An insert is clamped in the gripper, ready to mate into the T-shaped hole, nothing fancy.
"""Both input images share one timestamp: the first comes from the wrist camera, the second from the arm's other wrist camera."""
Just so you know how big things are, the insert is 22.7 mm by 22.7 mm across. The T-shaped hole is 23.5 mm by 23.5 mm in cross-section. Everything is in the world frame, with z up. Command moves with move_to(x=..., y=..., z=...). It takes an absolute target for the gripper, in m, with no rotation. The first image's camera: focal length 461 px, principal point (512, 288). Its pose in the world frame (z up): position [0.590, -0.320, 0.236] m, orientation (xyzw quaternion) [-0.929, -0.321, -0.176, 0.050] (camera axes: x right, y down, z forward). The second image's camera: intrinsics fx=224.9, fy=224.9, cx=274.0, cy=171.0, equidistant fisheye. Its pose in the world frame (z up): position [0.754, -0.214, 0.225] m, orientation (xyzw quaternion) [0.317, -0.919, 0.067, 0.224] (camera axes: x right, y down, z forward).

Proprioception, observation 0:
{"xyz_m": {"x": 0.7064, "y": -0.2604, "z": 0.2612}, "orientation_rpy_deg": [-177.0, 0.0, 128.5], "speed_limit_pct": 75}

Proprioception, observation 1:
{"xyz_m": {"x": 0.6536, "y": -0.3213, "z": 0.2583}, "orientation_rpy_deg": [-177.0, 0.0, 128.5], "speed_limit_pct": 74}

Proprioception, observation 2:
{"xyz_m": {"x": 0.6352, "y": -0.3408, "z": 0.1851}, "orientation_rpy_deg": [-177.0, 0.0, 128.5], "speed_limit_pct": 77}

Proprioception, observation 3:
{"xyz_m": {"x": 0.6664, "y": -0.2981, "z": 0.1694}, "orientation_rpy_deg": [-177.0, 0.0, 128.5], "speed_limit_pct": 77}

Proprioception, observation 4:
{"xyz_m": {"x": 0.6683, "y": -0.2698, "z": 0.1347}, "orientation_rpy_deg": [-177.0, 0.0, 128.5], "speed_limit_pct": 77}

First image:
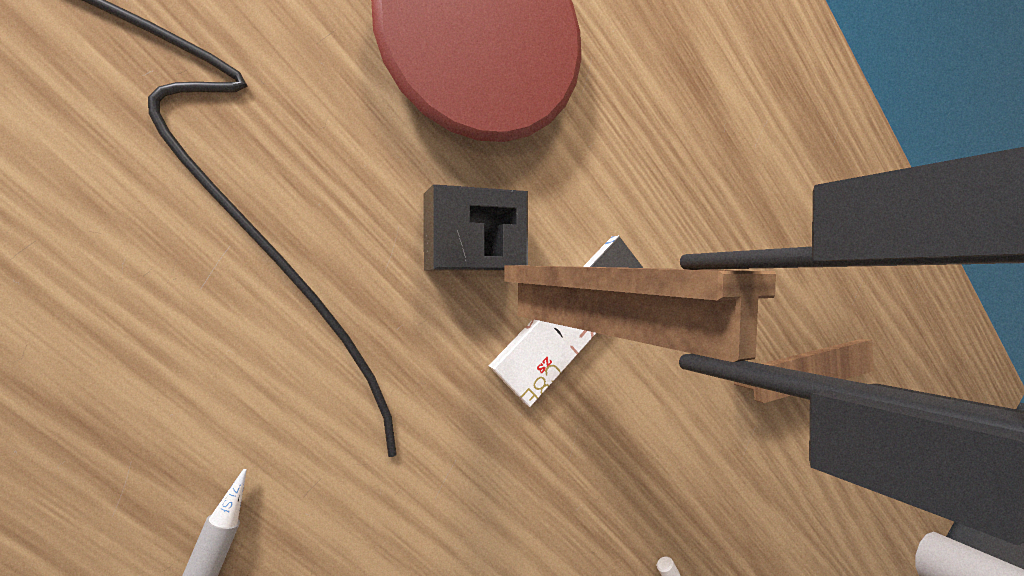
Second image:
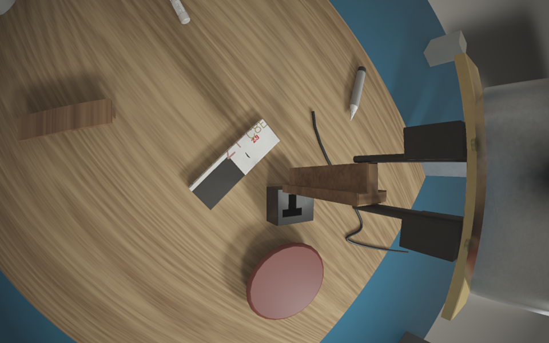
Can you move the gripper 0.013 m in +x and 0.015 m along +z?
move_to(x=0.6813, y=-0.2698, z=0.1497)
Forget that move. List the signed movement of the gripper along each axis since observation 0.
{"x": -0.0381, "y": -0.0094, "z": -0.1265}
